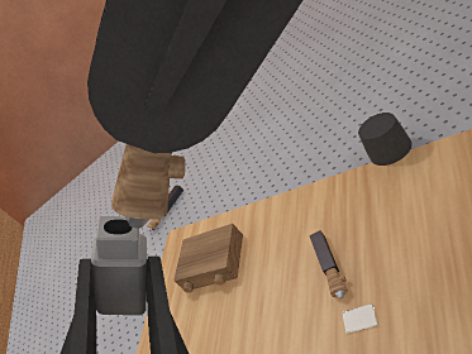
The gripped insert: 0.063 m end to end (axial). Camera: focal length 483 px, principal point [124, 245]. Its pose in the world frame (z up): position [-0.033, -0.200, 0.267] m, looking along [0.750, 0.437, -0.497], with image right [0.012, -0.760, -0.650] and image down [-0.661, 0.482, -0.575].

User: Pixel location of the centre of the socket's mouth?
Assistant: [118, 226]

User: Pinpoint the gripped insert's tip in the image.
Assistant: [136, 224]

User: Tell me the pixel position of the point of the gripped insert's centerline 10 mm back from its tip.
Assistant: [143, 183]

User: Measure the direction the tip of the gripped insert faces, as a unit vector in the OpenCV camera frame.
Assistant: [-0.12, 0.77, 0.63]

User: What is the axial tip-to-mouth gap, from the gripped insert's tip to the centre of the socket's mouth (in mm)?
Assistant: 1.5

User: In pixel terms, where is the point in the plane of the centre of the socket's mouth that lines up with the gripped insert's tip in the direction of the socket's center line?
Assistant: [136, 229]

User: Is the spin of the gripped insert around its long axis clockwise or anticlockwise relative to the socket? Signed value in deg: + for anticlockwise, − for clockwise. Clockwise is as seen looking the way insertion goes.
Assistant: +5

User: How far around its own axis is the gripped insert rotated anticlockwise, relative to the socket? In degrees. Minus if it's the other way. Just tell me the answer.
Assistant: +5

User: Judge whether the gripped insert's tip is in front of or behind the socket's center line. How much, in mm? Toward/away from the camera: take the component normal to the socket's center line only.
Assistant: 1.2 mm in front

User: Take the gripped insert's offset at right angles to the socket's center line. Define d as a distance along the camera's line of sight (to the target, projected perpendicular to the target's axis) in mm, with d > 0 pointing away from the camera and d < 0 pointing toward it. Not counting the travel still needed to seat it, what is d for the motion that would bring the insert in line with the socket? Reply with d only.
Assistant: 1.2

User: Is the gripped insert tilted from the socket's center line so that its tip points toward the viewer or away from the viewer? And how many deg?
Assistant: 5 deg toward

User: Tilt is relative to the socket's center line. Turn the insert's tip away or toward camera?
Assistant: away

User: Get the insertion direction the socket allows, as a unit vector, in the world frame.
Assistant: [0.05, 0.63, -0.78]

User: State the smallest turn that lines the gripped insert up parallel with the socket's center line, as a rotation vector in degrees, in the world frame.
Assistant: [-8, -4, -3]

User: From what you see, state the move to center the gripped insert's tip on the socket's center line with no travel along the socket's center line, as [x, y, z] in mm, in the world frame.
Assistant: [1.1, 2.9, 2.4]

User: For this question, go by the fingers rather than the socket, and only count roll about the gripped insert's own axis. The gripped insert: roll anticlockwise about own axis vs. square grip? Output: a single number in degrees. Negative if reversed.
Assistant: +4

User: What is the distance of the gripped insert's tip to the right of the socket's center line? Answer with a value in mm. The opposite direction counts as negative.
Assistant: +3.8

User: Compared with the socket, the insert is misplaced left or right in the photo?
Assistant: Right

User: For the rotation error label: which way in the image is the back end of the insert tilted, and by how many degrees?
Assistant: Right, 8°

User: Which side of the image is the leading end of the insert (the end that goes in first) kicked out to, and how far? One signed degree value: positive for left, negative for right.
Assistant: 8°

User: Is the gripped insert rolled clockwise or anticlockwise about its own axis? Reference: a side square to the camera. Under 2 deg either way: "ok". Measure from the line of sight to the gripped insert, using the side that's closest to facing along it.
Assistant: anticlockwise
